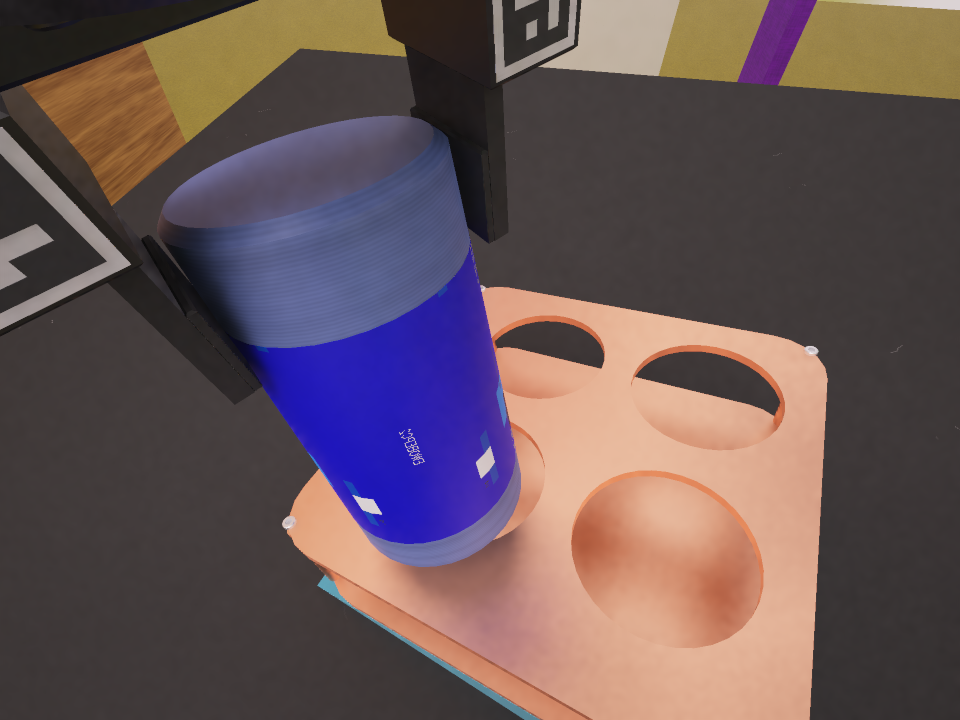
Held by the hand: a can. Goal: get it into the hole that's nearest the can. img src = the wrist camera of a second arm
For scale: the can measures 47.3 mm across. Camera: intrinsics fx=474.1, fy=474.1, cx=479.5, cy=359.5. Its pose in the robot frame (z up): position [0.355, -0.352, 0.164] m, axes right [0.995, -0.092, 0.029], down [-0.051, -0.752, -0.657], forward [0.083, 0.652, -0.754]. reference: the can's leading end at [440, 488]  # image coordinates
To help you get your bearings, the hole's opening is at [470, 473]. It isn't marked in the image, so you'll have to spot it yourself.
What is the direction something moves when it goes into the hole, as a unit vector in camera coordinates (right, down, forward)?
[0.15, 0.72, 0.68]
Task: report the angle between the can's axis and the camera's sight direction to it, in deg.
36°
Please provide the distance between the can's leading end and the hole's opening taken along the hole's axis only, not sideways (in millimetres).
13.9 mm
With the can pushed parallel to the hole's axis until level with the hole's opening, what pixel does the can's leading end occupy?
[450, 512]
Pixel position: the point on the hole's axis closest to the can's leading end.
[462, 448]
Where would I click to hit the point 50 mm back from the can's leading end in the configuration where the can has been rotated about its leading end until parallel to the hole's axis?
[393, 365]
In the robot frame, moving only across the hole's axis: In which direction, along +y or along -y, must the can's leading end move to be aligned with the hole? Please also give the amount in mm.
+y, 13.1 mm
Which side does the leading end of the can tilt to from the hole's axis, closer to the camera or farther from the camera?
closer
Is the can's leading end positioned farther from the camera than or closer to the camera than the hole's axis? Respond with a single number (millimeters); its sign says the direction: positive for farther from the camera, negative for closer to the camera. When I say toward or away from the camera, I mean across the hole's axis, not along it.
-11.1
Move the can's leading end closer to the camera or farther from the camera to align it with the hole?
farther
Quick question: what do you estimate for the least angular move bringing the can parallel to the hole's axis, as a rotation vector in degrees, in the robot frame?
[2, 2, 0]
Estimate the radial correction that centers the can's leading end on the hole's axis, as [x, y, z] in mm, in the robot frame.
[7.3, 13.1, -0.2]
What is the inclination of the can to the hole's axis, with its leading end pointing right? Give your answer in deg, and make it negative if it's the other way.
1
